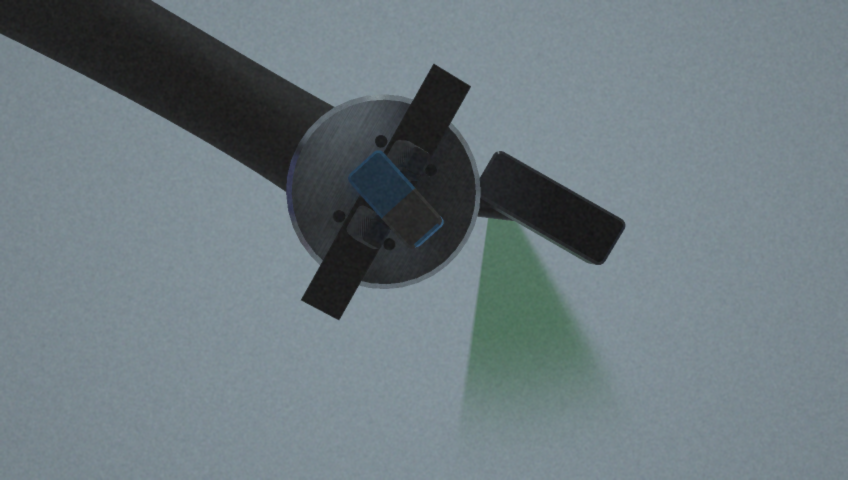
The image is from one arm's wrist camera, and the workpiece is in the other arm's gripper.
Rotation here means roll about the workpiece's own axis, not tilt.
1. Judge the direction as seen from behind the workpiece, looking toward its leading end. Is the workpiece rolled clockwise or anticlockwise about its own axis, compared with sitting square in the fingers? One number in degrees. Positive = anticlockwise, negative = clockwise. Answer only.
19
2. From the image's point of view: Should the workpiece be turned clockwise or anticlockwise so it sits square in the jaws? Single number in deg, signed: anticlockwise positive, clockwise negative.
19
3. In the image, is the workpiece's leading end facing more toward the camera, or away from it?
toward
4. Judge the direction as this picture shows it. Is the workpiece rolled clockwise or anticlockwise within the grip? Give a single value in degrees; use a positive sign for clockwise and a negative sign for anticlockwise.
19
